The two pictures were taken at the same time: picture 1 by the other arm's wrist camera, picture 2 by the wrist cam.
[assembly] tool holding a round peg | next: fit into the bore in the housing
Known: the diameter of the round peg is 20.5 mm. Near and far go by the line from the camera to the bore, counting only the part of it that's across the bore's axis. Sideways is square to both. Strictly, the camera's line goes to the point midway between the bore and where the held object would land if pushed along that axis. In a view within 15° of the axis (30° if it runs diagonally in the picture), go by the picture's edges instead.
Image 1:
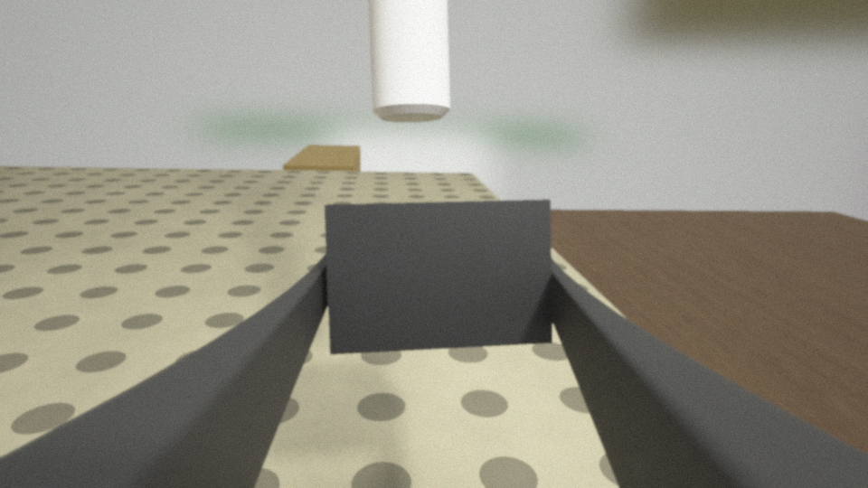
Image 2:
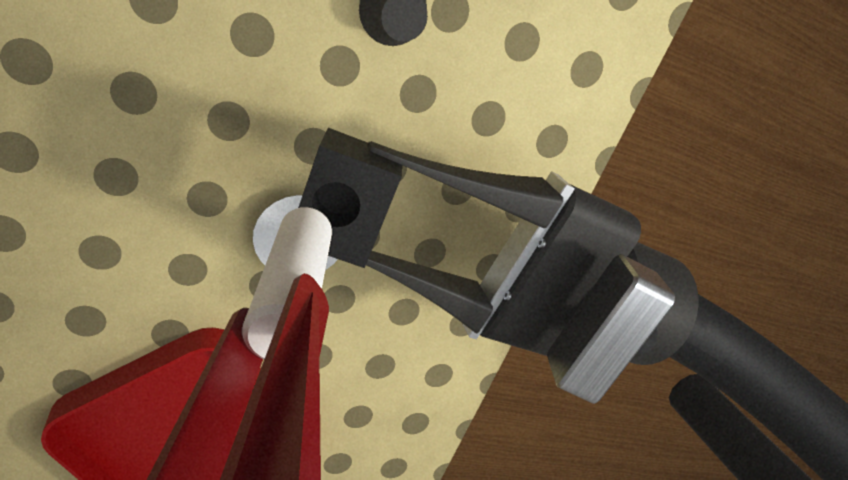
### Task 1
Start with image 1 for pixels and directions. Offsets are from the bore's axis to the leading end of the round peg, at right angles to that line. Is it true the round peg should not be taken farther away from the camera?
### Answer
Yes
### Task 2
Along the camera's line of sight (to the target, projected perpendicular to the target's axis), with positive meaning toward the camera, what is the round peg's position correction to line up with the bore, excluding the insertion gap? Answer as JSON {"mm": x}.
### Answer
{"mm": 8.0}
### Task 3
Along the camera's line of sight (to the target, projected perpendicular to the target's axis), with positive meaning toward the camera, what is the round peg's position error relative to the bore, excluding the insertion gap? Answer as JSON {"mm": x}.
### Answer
{"mm": -8.0}
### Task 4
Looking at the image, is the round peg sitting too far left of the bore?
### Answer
Yes
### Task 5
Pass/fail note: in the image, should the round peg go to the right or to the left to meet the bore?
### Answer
To the right
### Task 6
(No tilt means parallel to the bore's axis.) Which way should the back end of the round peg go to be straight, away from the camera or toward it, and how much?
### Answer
Away from the camera, 2 degrees.
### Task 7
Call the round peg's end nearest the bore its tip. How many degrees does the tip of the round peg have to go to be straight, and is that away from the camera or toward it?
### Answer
2°, toward the camera
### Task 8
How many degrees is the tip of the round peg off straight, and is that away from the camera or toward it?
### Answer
2°, away from the camera
